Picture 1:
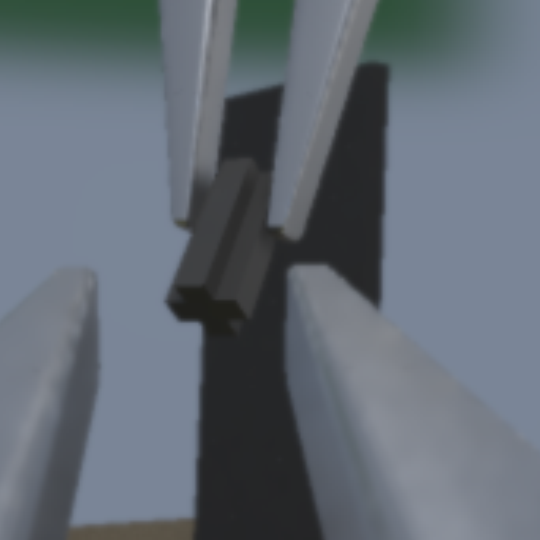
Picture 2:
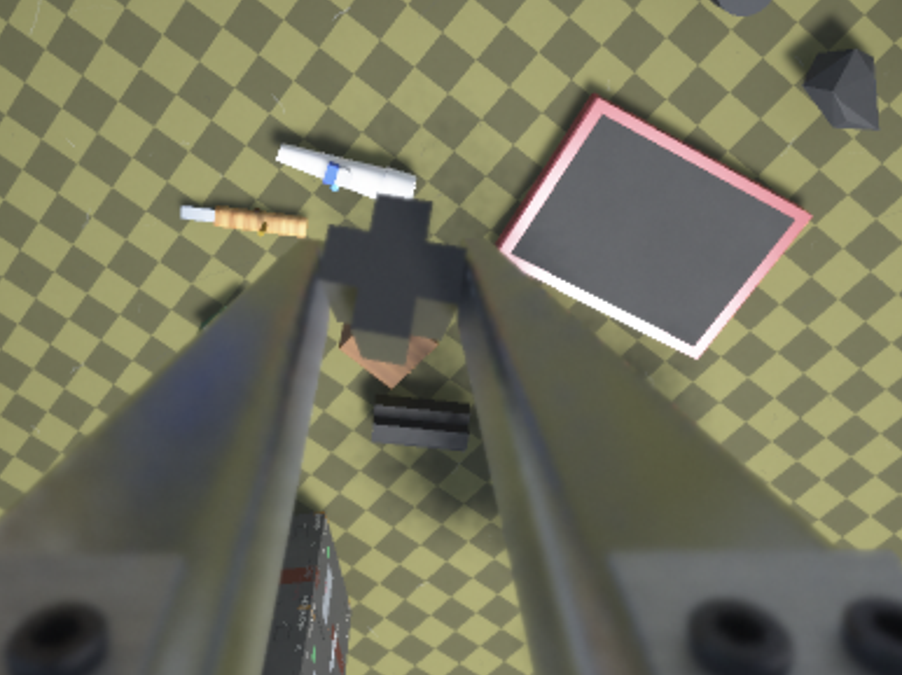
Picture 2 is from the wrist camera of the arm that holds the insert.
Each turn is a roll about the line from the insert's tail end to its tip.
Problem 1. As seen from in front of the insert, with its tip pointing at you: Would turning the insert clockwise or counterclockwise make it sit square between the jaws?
Clockwise
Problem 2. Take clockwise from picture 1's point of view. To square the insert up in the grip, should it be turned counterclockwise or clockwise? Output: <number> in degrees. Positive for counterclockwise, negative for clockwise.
-11
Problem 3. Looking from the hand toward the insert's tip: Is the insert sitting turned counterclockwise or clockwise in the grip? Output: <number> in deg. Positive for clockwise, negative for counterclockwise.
11
